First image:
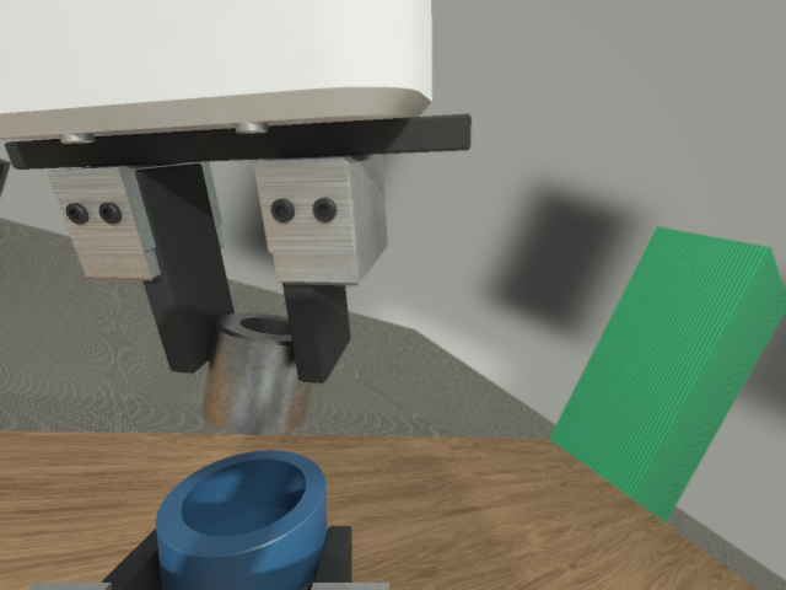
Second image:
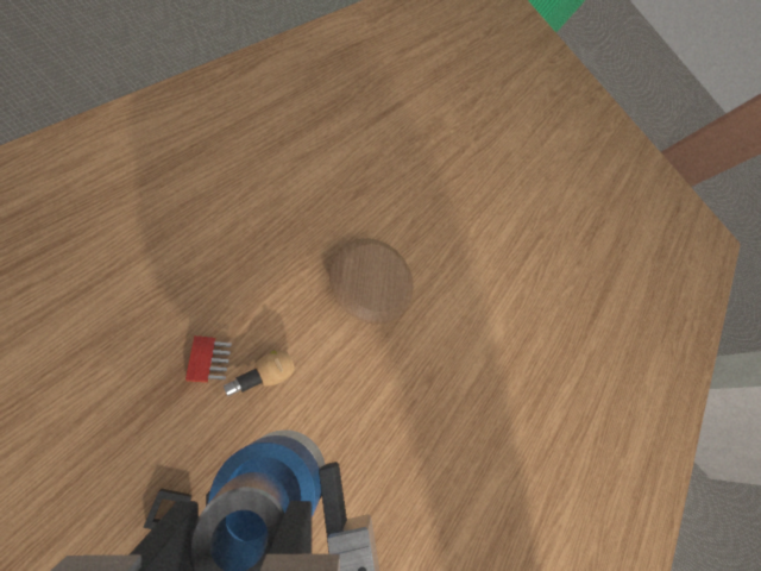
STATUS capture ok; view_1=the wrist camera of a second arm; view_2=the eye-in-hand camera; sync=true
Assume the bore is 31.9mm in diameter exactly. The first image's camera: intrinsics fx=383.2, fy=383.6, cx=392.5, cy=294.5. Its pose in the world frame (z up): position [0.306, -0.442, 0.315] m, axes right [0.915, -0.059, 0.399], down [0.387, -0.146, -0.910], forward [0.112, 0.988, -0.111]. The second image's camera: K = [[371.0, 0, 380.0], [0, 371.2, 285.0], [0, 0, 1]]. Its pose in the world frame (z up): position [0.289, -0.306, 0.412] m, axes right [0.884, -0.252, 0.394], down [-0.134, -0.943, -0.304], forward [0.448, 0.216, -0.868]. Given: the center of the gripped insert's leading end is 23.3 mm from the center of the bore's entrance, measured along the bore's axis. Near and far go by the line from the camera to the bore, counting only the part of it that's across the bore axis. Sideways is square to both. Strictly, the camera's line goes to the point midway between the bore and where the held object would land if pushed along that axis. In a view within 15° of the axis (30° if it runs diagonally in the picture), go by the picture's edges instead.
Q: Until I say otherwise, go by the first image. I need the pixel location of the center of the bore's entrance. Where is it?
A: (246, 491)

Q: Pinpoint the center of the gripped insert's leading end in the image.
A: (256, 409)

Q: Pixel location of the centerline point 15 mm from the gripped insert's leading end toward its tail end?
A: (265, 356)

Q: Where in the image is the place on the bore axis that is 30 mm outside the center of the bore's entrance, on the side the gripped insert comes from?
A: (240, 388)

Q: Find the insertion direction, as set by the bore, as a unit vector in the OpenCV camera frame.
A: [0.00, 0.99, 0.15]

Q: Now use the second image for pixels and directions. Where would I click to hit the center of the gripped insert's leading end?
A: (249, 515)

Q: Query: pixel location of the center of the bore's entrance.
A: (261, 499)

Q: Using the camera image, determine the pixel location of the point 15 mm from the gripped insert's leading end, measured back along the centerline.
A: (243, 530)

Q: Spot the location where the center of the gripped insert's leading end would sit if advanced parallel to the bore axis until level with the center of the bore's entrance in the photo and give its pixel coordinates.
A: (269, 493)

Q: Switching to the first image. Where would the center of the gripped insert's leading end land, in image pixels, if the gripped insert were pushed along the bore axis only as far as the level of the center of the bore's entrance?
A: (260, 488)

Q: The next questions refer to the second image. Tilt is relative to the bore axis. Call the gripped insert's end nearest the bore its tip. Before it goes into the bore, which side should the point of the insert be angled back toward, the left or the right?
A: It should be angled back toward the right.

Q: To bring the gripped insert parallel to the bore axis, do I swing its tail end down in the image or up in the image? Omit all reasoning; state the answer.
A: Down

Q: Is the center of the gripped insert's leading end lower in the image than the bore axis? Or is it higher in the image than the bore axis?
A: Higher

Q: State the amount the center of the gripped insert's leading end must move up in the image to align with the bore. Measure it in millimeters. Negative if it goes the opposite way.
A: -2
